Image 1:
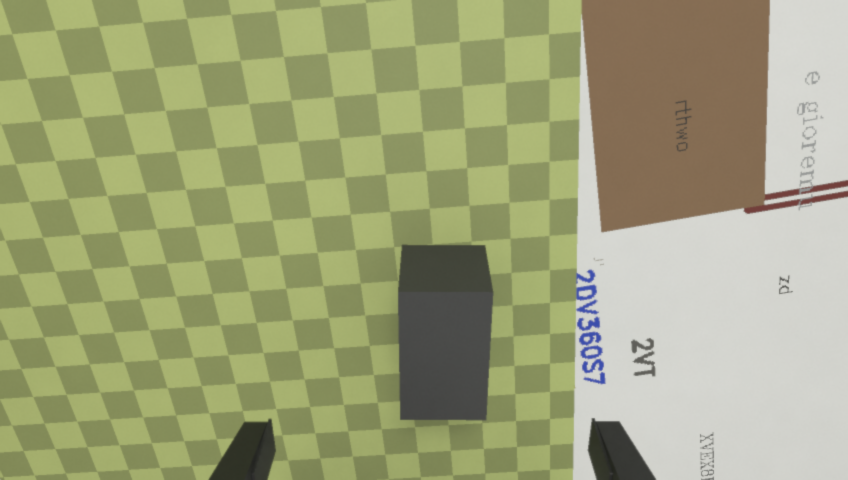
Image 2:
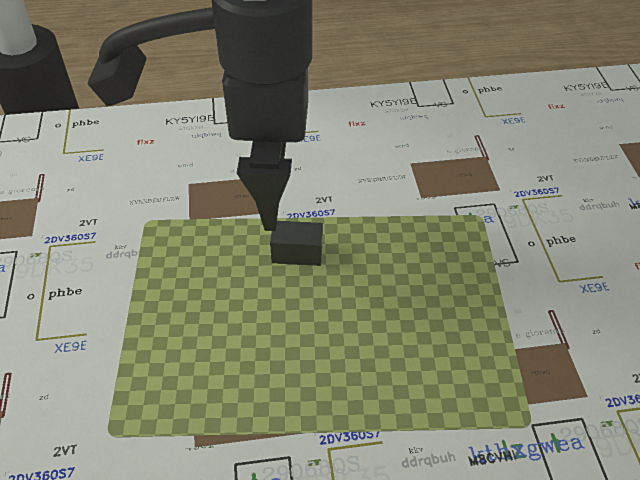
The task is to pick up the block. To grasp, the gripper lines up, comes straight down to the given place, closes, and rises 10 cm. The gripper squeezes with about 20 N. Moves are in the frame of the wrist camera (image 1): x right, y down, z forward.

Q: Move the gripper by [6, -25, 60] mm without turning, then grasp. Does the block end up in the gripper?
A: Yes

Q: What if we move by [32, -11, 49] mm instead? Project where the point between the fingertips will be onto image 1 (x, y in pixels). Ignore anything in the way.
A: [540, 347]

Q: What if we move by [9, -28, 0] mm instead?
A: [471, 302]
